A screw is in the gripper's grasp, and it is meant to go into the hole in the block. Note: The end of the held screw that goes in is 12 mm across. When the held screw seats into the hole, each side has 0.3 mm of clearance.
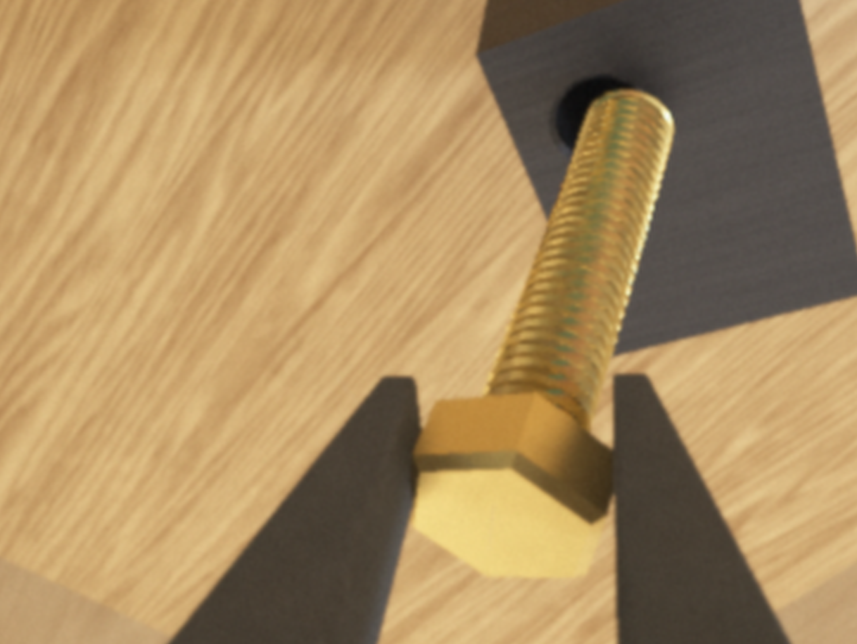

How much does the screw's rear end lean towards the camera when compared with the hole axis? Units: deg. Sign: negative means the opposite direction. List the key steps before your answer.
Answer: Leading end at (630, 125)
50 mm back along its center line: (541, 394)
If it were straight, that would be at (641, 365)
The difference has a component of 34.9 px further from the camera
At about 7.34 px/mm, that's 34.9 / 7.34 = 4.8 mm
Its rear end leans asin(4.8 / 50) = 6° that way, so its leading end points nearer to the camera
Final answer: -6

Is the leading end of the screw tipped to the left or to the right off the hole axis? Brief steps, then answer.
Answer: Leading end at (630, 125)
50 mm back along its center line: (541, 394)
If it were straight, that would be at (641, 365)
The difference has a component of 101.6 px to the left
At about 9.84 px/mm, that's 101.6 / 9.84 = 10.3 mm
Its rear end leans asin(10.3 / 50) = 12° that way, so its leading end points to the right
Final answer: right

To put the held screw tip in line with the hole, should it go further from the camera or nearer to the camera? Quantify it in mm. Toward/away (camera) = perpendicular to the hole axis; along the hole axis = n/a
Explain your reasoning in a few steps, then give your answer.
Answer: Leading end at (630, 125), hole at (600, 122)
Gap along the axis ≈ 3.0 mm
Pushed straight in, it lands at (629, 115)
Its miss has a component of 5.0 px nearer to the camera
Scale that way ≈ 6.56 px/mm
Offset = 5.0 / 6.56 = 0.8 mm
Final answer: 0.8 mm further

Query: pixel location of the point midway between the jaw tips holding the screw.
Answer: (515, 416)

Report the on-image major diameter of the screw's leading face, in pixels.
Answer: 85

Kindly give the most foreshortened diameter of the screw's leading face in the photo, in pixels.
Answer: 71

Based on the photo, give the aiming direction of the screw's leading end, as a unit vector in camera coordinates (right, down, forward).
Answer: [0.30, -0.70, 0.64]

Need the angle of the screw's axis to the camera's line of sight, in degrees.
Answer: 35
